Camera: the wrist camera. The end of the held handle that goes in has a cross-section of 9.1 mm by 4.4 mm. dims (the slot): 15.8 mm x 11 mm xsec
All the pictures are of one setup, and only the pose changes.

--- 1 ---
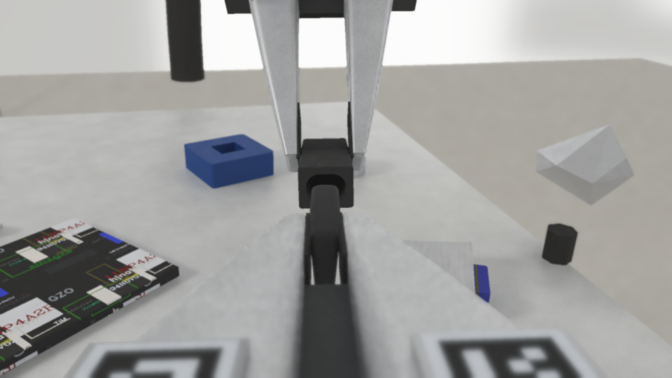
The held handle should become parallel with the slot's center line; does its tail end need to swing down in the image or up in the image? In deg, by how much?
0 degrees
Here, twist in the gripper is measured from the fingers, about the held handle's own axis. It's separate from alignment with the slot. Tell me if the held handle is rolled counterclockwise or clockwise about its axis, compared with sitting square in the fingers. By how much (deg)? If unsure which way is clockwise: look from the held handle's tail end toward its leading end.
0 degrees
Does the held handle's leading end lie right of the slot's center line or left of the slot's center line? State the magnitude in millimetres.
Left, 0.5 mm
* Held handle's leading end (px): (325, 188)
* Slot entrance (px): (326, 187)

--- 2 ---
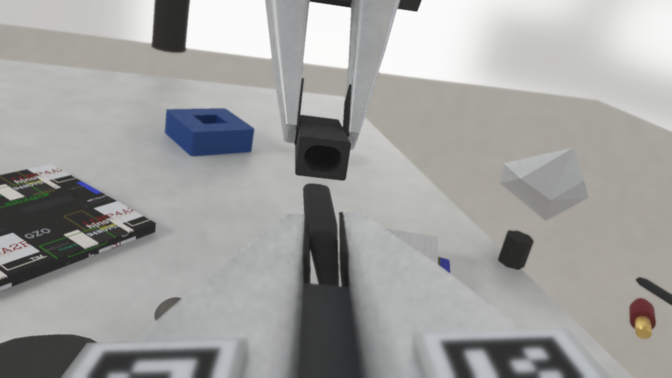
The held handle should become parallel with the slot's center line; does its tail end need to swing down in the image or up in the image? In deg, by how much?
0 degrees
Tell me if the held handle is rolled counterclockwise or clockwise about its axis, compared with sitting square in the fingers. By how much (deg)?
Clockwise, 9 degrees
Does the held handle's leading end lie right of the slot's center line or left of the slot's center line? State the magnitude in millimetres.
Left, 4.3 mm
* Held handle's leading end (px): (315, 187)
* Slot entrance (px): (322, 158)

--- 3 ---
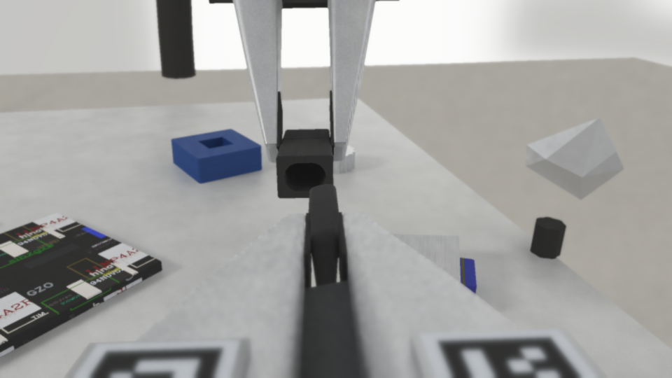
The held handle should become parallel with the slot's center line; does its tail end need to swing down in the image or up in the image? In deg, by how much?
0 degrees
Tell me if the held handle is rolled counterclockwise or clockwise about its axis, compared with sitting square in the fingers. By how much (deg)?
Counterclockwise, 10 degrees
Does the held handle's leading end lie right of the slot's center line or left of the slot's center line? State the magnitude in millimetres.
Right, 6.5 mm
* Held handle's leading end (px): (322, 188)
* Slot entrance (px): (305, 177)

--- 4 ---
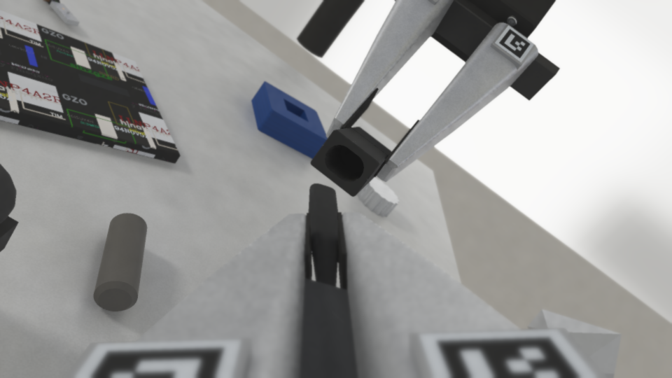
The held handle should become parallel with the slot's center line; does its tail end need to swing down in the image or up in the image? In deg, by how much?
Up, 8 degrees
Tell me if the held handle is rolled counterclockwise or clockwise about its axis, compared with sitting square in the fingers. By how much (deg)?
Clockwise, 19 degrees
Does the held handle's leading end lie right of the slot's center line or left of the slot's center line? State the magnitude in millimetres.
Left, 4.3 mm
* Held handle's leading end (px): (322, 188)
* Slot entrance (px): (344, 163)

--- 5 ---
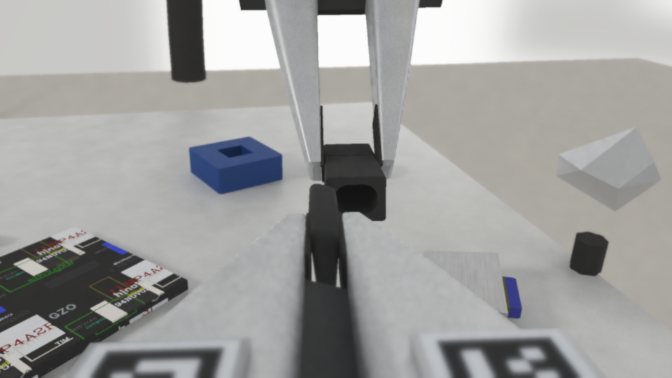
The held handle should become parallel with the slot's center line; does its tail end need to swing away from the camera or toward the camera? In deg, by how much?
0 degrees
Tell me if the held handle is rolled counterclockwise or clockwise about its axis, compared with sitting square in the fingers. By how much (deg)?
Clockwise, 16 degrees
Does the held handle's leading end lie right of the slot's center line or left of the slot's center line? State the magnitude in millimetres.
Left, 10.9 mm
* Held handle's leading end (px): (322, 188)
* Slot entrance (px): (355, 199)

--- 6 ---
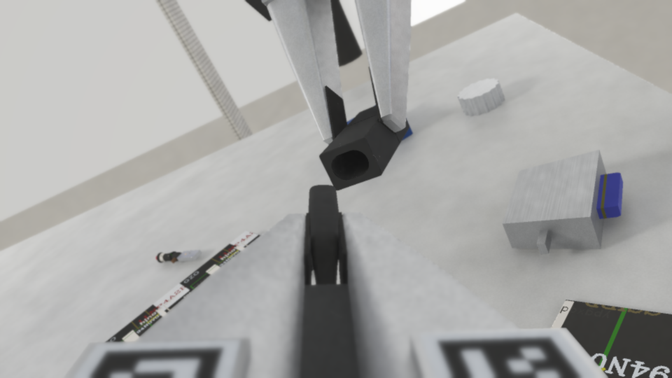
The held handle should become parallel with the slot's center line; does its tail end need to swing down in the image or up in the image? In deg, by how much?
Down, 9 degrees
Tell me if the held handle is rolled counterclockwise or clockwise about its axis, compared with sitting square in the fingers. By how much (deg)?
0 degrees
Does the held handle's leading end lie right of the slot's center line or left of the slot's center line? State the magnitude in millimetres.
Left, 1.4 mm
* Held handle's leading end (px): (322, 188)
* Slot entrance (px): (349, 165)
